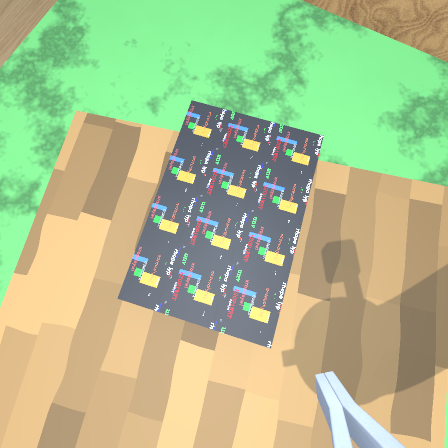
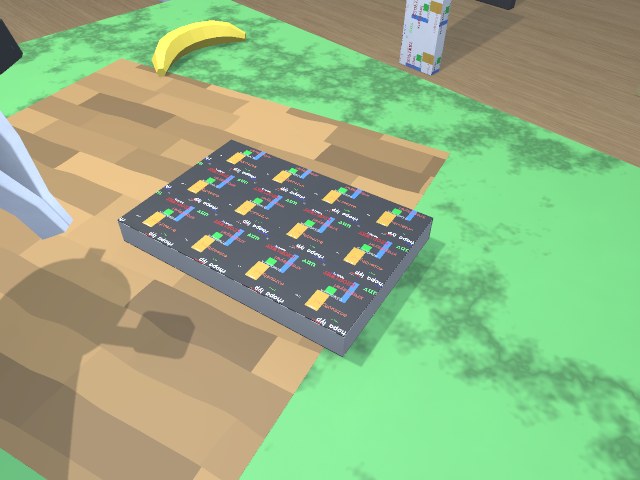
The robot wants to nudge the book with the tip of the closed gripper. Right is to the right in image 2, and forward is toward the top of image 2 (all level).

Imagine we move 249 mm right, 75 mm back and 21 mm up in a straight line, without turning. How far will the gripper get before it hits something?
All the way
